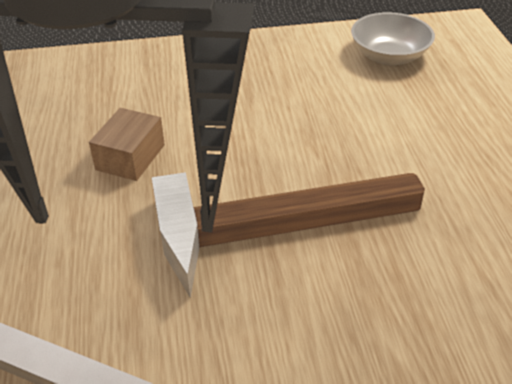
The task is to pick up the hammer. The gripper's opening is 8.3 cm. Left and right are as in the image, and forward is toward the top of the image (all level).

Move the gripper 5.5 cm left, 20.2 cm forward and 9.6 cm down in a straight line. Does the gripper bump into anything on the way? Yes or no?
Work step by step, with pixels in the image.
Path of the gripper's tip: (124, 223) to (109, 132)
Height above the table: 14.0 cm to 4.4 cm
Nothing is in the way.
Answer: No
